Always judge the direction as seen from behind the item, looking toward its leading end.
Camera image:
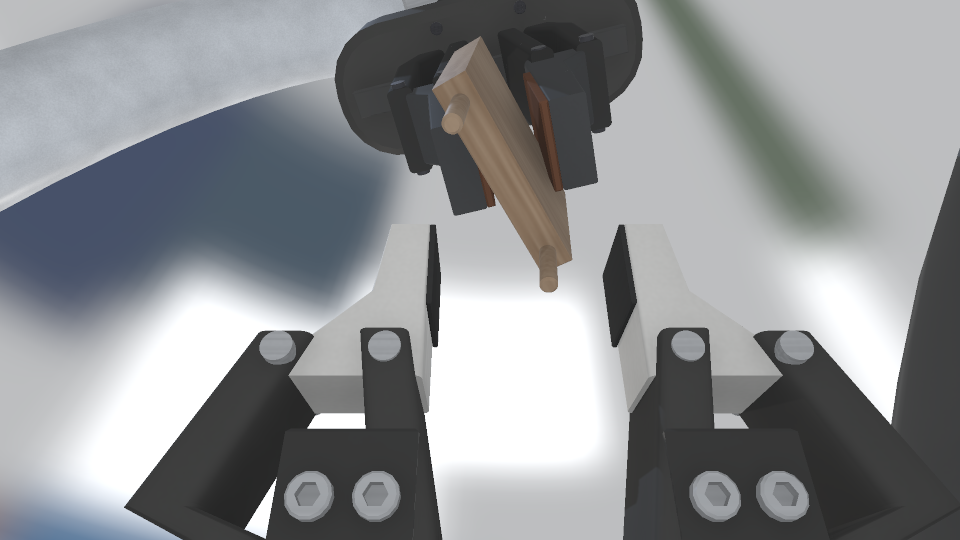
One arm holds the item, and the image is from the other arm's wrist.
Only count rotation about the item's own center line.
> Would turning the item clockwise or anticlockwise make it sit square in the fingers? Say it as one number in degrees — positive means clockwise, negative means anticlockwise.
-17
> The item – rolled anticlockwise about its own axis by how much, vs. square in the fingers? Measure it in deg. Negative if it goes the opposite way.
-17
